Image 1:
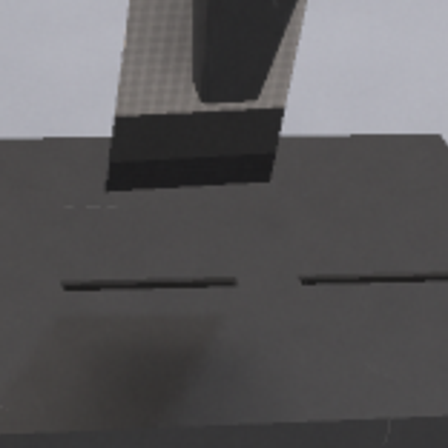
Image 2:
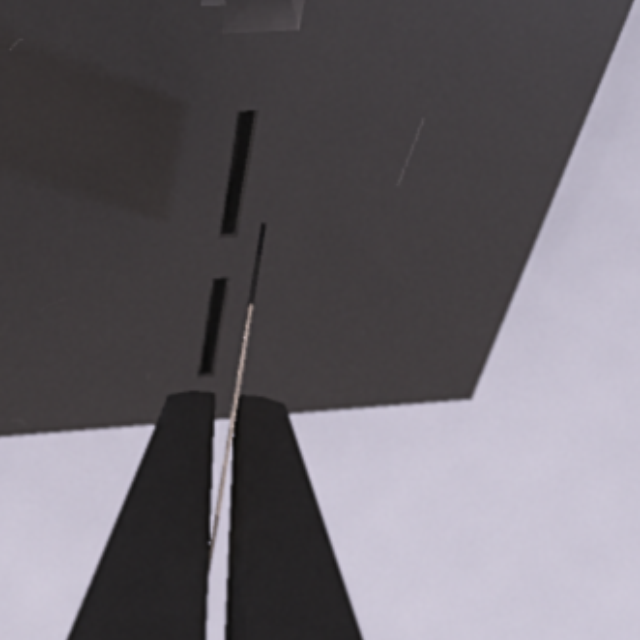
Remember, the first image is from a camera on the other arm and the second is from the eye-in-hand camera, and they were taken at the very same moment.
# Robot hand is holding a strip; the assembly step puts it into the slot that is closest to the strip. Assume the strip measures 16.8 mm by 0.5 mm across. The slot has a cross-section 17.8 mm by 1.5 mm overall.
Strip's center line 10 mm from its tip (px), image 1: (200, 110)
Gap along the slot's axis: 11.2 mm
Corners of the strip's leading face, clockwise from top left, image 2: (261, 224), (266, 225), (246, 338), (242, 337)

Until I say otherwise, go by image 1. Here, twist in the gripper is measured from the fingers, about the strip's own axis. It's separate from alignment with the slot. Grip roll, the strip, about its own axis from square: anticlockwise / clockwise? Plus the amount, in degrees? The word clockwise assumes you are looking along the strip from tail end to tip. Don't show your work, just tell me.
0°
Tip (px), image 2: (253, 283)

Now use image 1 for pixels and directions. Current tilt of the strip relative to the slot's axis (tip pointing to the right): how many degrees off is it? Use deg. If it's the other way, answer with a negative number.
-2

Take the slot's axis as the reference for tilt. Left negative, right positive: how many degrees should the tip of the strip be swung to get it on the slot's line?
2°
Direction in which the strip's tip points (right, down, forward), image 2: [0.16, -0.80, 0.58]

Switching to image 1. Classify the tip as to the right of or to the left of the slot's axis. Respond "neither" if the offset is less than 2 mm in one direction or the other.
Right

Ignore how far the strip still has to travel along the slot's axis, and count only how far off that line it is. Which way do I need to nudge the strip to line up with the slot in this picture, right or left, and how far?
Left, 2.6 mm
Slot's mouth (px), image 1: (150, 283)
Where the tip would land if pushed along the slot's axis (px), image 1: (176, 283)
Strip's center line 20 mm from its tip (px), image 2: (227, 449)
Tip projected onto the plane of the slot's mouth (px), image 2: (234, 195)

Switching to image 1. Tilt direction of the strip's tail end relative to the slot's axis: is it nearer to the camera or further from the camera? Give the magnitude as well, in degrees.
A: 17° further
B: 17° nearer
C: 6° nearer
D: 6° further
B

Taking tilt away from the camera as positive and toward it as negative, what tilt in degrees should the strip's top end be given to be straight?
+17°
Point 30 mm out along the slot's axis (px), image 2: (292, 431)

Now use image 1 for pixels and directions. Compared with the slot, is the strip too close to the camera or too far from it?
Too far

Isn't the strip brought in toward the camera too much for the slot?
No
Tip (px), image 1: (187, 185)
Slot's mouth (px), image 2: (237, 177)
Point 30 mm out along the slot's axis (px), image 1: (182, 9)

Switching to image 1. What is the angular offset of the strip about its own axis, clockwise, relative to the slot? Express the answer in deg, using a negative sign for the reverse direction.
0
